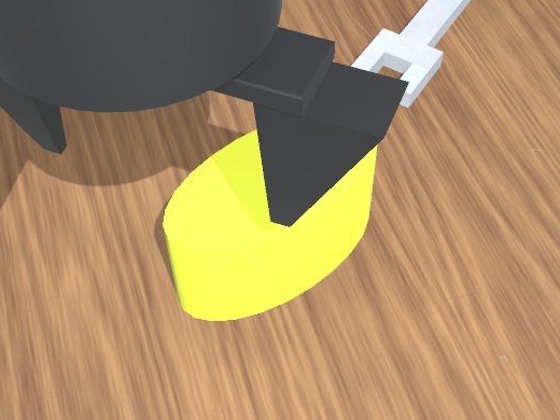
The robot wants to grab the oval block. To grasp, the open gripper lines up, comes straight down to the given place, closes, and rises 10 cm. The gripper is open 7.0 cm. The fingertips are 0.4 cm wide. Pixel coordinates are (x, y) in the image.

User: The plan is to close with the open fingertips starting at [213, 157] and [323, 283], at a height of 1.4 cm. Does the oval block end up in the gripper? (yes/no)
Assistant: yes
